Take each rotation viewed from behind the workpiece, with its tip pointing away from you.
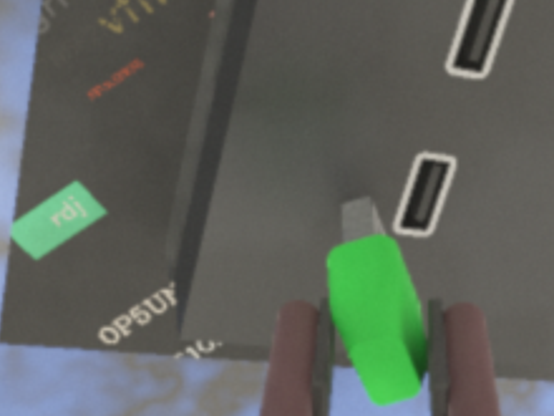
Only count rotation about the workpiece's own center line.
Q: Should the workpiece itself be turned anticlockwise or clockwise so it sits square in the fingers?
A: clockwise

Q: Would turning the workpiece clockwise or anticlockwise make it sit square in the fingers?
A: clockwise

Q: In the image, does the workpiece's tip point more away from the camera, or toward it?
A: away
